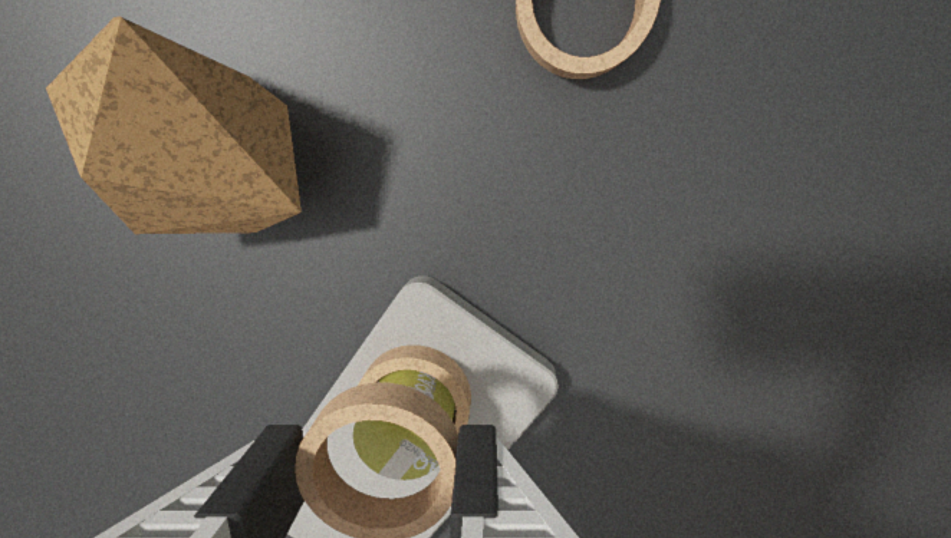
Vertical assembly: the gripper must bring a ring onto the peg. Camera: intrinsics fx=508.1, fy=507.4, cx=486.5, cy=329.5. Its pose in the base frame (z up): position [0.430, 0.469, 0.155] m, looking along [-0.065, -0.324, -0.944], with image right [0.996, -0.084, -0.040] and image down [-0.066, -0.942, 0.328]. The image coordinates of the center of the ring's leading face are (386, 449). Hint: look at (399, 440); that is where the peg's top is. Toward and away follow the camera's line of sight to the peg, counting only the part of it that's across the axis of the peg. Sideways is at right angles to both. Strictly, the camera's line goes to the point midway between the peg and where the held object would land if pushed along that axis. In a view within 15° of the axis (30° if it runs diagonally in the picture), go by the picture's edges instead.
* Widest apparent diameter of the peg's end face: 95 px
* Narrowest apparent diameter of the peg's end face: 81 px
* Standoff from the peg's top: 15.6 mm
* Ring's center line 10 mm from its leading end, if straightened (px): (375, 474)
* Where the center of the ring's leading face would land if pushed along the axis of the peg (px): (399, 416)

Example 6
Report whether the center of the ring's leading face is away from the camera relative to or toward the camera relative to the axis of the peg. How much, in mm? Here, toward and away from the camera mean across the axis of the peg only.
6.8 mm toward

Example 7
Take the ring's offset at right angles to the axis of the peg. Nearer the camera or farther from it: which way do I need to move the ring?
Farther from it.

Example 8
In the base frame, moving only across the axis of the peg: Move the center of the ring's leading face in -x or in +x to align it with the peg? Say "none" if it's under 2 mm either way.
none

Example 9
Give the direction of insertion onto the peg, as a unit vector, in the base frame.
[0.00, 0.00, -1.00]

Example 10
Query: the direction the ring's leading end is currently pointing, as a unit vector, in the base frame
[-0.04, 0.00, -1.00]

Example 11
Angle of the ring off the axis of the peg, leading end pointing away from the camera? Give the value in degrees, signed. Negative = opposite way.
1

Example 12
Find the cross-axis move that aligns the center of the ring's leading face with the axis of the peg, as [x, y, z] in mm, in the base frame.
[-1.0, -7.1, 0.0]
